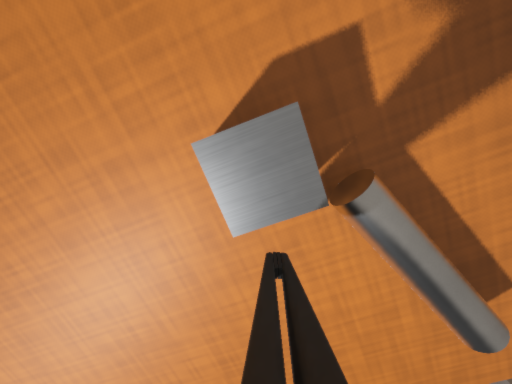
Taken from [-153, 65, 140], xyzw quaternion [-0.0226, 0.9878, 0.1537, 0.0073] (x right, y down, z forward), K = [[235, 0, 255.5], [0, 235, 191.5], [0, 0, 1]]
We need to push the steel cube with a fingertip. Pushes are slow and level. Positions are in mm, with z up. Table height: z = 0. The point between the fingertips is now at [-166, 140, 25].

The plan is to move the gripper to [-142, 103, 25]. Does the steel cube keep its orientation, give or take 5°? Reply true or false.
false

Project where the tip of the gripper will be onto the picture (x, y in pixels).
[236, 193]

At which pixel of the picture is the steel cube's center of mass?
[262, 165]

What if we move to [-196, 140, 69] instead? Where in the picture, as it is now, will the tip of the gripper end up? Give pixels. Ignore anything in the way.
[361, 326]

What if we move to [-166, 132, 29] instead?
[277, 248]
